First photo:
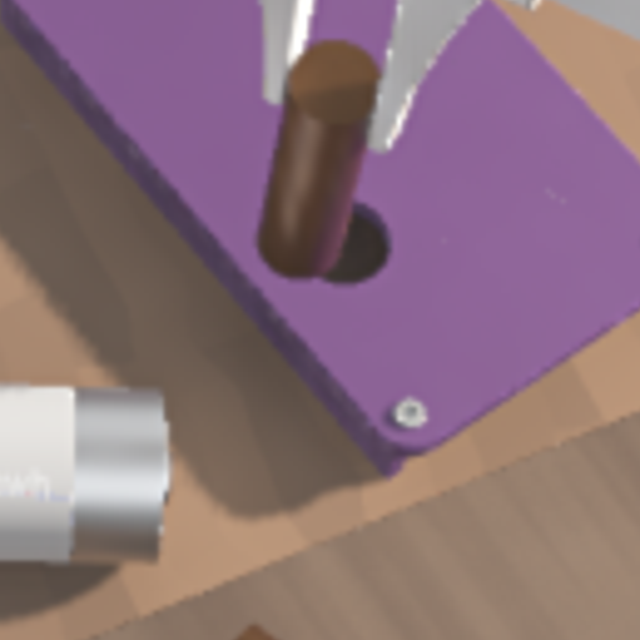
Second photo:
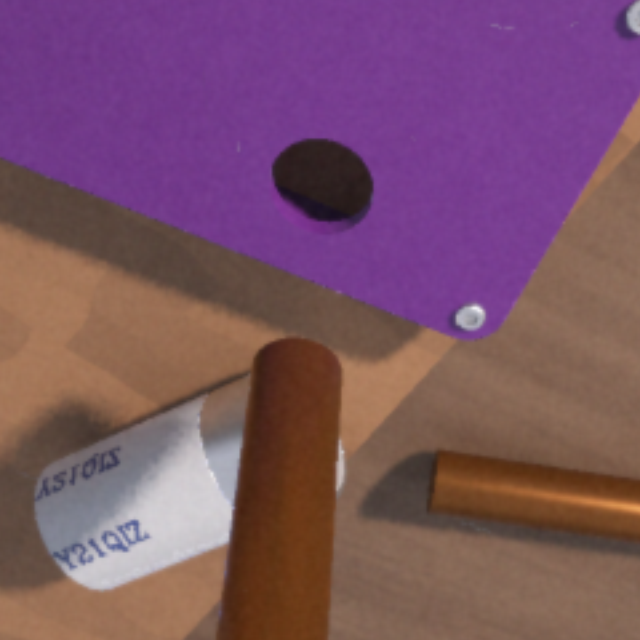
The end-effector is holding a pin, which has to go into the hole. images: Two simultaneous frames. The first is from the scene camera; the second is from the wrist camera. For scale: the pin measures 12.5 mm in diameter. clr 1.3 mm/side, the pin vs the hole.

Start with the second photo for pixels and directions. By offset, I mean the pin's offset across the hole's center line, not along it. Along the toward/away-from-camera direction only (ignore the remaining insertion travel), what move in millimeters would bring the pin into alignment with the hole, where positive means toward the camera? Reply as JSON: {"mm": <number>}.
{"mm": 15.5}

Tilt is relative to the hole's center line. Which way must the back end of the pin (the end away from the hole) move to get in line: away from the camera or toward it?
Toward it

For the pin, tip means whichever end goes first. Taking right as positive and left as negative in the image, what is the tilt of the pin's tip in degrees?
-4°

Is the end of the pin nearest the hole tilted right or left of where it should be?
left

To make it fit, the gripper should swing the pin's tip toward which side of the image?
Right
